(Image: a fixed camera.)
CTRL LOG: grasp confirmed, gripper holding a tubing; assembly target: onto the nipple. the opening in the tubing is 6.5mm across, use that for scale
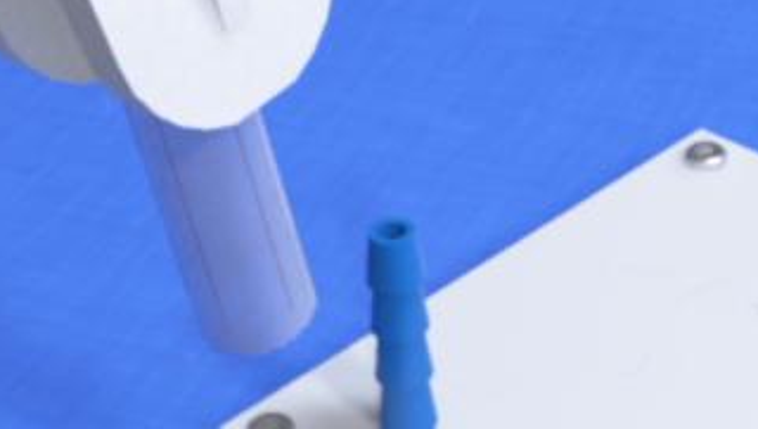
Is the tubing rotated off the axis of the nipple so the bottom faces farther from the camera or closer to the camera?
farther
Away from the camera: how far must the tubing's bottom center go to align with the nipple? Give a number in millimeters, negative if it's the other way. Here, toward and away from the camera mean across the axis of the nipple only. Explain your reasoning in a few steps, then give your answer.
Bottom at [258, 315], nipple at [391, 230]
Gap along the axis ≈ 1.1 mm
Pushed straight on, it lands at [259, 325]
Its miss has a component of 78.1 px closer to the camera
Scale that way ≈ 5.91 px/mm
Offset = 78.1 / 5.91 = 13.2 mm
Answer: 13.2
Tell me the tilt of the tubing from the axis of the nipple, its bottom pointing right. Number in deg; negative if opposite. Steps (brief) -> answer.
Bottom at [258, 315]
20 mm back along its center line: [205, 148]
If it were straight, that would be at [236, 130]
The difference has a component of 32.7 px left
At about 11.33 px/mm, that's 32.7 / 11.33 = 2.9 mm
Its rear end leans asin(2.9 / 20) = 8° that way, so its bottom points right
Answer: 8
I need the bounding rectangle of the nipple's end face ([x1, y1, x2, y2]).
[367, 217, 415, 244]
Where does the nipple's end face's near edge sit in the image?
[393, 244]
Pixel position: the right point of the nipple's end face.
[415, 227]
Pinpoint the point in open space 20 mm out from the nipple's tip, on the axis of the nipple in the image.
[375, 53]
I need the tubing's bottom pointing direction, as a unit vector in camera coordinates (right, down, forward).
[0.18, 0.84, 0.52]
